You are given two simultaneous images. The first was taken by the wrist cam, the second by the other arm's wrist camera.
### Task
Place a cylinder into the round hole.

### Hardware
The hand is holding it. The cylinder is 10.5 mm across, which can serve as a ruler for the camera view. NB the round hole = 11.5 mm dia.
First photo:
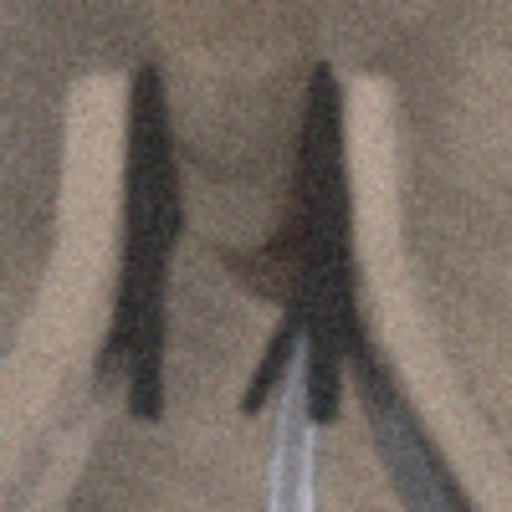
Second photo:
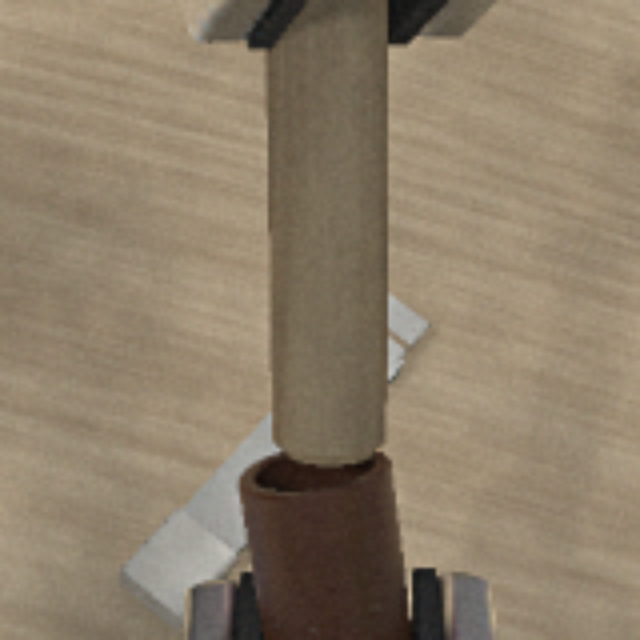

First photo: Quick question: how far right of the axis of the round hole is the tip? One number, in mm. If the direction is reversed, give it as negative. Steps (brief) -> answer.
Tip at (236, 199), round hole at (238, 168)
Gap along the axis ≈ 2.6 mm
Pushed straight in, it lands at (239, 204)
Its miss has a component of 0.2 px right
Scale that way ≈ 9.63 px/mm
Offset = 0.2 / 9.63 = 0.0 mm
Answer: 0.0
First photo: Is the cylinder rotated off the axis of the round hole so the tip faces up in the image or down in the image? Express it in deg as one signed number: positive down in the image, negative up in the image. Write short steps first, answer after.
Tip at (236, 199)
50 mm back along its center line: (236, 92)
If it were straight, that would be at (150, 59)
The difference has a component of 37.4 px down in the image
At about 12.71 px/mm, that's 37.4 / 12.71 = 2.9 mm
Its back end leans asin(2.9 / 50) = 3° that way, so its tip points up in the image
Answer: -3
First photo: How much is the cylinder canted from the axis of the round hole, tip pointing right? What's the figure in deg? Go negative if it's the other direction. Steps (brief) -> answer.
Tip at (236, 199)
50 mm back along its center line: (236, 92)
If it were straight, that would be at (150, 59)
The difference has a component of 84.6 px right
At about 13.11 px/mm, that's 84.6 / 13.11 = 6.5 mm
Its back end leans asin(6.5 / 50) = 7° that way, so its tip points left
Answer: -7
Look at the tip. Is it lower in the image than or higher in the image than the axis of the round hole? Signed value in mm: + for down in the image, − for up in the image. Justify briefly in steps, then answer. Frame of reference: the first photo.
Tip at (236, 199), round hole at (238, 168)
Gap along the axis ≈ 2.6 mm
Pushed straight in, it lands at (239, 204)
Its miss has a component of 36.6 px down in the image
Scale that way ≈ 9.47 px/mm
Offset = 36.6 / 9.47 = 3.9 mm
Answer: +3.9
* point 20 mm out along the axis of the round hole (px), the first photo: (210, 118)
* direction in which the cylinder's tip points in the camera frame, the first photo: [0.09, 0.21, 0.97]
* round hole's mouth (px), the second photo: (313, 468)
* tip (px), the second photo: (329, 451)
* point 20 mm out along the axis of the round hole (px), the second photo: (281, 262)
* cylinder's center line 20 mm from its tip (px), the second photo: (328, 236)
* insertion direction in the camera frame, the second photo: [0.17, 0.90, 0.40]
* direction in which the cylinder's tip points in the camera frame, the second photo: [0.03, 0.91, 0.41]
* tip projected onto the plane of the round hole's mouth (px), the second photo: (332, 477)
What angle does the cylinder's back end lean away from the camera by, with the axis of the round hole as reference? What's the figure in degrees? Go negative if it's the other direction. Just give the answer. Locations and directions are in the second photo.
0
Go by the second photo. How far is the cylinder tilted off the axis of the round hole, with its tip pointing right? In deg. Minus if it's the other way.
-8
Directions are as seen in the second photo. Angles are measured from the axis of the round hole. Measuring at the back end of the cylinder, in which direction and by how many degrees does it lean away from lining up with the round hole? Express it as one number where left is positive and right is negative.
-8°
